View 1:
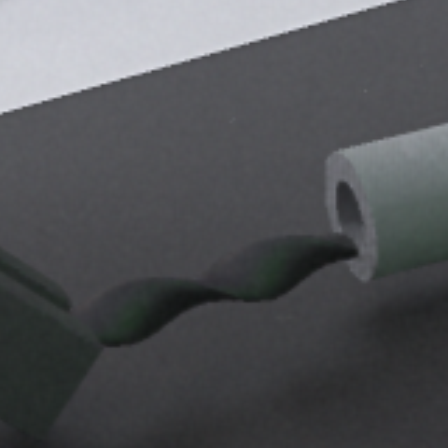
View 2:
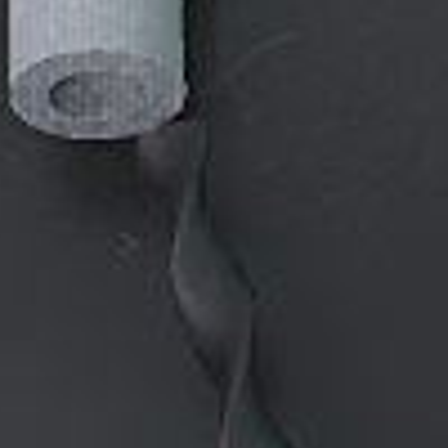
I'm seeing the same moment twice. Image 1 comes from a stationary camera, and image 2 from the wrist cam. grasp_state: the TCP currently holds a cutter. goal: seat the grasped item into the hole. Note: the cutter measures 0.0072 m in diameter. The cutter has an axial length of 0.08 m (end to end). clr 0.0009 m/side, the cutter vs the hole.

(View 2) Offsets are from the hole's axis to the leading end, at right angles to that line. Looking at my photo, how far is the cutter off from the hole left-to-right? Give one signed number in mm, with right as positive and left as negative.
+6.5 mm
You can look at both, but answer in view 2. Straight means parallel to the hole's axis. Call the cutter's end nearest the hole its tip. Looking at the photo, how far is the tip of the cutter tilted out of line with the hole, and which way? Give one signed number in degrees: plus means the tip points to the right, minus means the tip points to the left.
-11°
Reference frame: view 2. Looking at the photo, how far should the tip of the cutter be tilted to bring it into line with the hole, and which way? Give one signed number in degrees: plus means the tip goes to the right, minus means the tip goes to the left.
11°
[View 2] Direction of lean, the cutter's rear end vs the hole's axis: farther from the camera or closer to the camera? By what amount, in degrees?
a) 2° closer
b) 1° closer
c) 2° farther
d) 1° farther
a
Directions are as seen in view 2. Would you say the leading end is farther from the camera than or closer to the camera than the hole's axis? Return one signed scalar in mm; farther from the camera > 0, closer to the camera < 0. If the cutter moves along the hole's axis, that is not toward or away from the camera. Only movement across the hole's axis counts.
0.6
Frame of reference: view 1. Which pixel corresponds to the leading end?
(342, 246)
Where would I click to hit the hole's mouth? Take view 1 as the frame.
(349, 216)
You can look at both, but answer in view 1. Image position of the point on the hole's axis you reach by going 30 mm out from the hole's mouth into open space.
(114, 276)
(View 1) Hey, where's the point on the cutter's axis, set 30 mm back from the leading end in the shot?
(115, 316)
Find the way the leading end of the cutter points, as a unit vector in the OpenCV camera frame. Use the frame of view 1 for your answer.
[0.89, -0.26, 0.37]
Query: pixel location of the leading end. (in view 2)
(169, 132)
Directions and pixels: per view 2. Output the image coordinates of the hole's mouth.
(97, 96)
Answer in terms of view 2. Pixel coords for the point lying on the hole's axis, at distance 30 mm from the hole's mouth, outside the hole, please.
(106, 401)
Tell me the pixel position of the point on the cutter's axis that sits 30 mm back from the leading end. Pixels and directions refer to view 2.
(249, 426)
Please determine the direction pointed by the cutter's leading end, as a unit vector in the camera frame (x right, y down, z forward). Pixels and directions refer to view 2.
[-0.27, -0.87, 0.42]
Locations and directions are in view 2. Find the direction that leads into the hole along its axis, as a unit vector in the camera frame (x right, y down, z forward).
[-0.09, -0.91, 0.41]
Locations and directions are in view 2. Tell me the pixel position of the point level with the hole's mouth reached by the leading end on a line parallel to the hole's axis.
(168, 98)
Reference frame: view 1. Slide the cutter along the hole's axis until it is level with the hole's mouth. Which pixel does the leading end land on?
(371, 238)
